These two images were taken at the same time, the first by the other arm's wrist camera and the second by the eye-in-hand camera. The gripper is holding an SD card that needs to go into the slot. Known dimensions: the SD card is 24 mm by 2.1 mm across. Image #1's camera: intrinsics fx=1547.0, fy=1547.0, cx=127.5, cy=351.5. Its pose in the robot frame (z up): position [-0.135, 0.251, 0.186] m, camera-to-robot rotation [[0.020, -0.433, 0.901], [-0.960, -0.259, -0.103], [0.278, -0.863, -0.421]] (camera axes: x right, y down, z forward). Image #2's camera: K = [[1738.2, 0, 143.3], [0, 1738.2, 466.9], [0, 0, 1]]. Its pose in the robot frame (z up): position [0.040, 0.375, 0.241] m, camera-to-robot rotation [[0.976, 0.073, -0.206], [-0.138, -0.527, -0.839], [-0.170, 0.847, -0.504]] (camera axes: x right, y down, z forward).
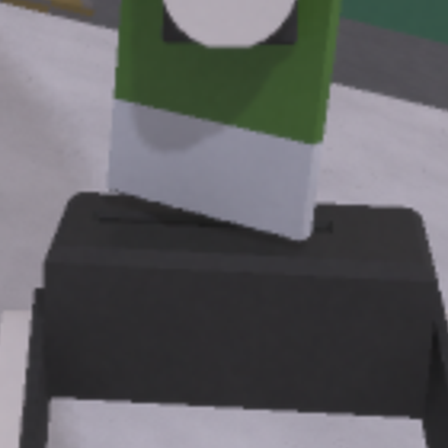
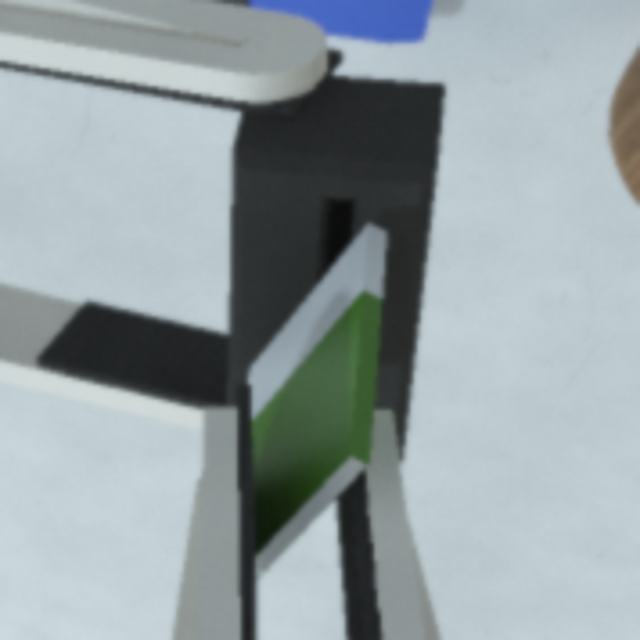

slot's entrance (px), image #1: (211, 220)
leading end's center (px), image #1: (205, 213)
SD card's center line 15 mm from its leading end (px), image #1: (219, 73)
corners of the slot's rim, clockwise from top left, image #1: (99, 211), (326, 222), (326, 230), (96, 219)
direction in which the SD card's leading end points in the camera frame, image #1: [-0.08, 0.92, 0.38]
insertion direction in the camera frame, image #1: [-0.02, 0.91, 0.41]
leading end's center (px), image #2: (315, 302)
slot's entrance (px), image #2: (334, 300)
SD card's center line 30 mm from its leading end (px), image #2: (291, 517)
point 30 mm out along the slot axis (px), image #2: (303, 499)
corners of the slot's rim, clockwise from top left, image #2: (328, 202), (354, 204), (339, 389), (315, 387)
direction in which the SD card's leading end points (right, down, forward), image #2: [0.14, -0.73, 0.67]
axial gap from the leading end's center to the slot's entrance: 0.001 m
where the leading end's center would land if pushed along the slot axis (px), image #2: (316, 293)
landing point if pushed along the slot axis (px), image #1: (204, 226)
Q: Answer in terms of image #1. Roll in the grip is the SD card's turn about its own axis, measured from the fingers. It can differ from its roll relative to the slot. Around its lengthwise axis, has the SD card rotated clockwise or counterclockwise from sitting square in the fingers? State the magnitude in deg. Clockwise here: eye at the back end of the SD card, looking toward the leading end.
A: clockwise, 28°
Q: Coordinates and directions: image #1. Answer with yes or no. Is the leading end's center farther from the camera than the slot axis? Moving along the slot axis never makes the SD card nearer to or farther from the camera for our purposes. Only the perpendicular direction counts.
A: no
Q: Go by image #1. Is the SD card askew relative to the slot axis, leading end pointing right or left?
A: left
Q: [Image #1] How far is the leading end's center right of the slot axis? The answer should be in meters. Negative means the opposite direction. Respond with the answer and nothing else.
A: -0.001
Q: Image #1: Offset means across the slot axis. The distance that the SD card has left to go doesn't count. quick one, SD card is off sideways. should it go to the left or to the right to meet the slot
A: to the right
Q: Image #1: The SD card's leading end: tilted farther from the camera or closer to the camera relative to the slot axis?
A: closer
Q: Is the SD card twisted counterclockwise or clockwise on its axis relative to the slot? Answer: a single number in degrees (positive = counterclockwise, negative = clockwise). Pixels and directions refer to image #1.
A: -28
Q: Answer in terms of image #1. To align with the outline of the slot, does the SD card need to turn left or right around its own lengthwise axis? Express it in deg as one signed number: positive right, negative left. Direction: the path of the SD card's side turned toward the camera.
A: 28
